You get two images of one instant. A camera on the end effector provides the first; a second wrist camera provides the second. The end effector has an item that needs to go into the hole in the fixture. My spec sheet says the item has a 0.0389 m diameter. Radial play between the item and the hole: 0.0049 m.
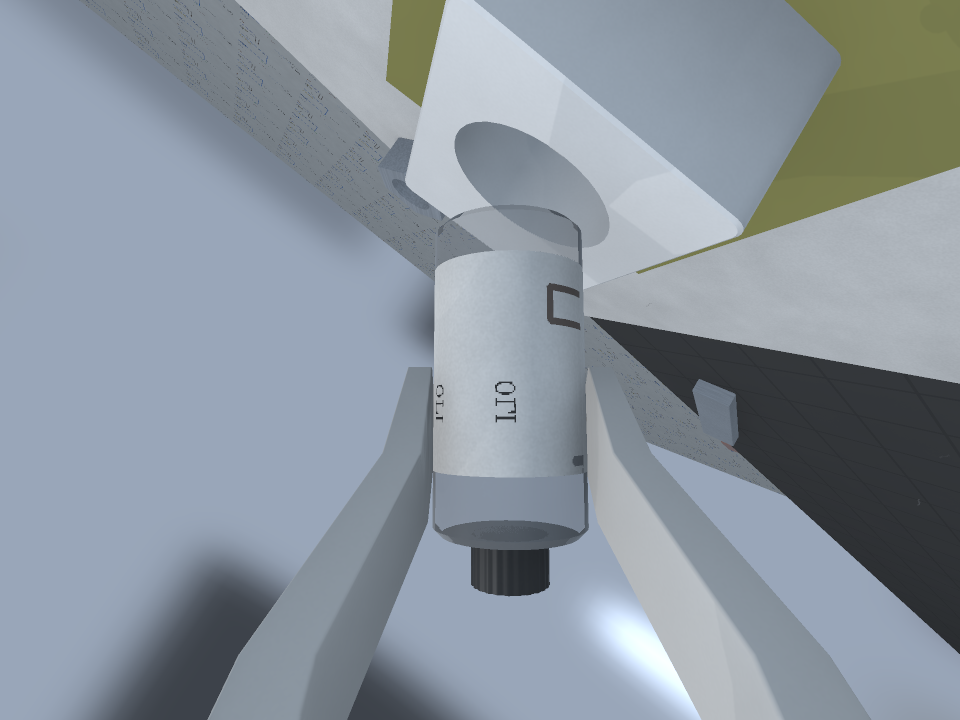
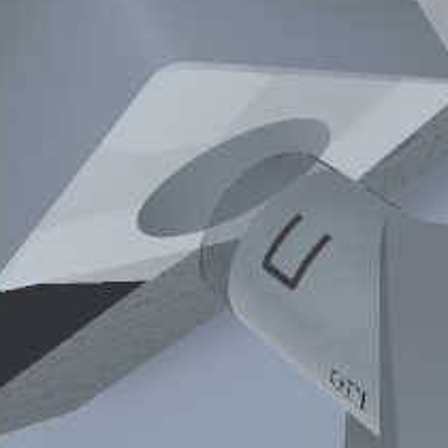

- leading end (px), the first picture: (507, 231)
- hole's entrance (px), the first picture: (529, 191)
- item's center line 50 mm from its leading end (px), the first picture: (509, 419)
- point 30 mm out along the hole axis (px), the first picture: (470, 281)
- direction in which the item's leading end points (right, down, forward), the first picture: [0.00, -0.99, 0.12]
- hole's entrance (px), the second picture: (238, 181)
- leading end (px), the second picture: (266, 227)
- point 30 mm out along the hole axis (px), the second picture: (301, 294)
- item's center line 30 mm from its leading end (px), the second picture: (360, 295)
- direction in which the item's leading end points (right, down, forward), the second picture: [-0.72, -0.50, 0.48]
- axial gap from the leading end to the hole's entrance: 13.0 mm
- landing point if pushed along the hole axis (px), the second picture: (239, 179)
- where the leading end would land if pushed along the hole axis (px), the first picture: (533, 193)

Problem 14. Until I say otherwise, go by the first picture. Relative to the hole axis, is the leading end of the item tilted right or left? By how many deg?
left, 32°

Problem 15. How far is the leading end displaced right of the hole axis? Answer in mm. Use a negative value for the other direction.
+1.2

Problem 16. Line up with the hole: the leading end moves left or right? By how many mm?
left, 1.2 mm

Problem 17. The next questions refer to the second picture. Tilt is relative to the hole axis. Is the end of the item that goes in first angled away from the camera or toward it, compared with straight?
away

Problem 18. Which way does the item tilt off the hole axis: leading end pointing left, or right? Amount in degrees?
left, 19°

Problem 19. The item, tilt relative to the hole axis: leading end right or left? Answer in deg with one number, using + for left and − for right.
+19
